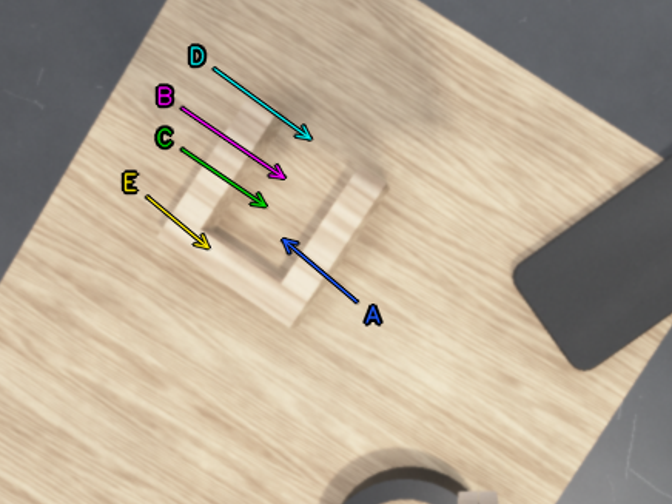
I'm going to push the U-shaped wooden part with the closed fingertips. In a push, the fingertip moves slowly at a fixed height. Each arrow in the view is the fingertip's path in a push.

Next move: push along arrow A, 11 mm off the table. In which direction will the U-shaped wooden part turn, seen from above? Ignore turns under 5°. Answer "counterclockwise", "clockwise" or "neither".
neither
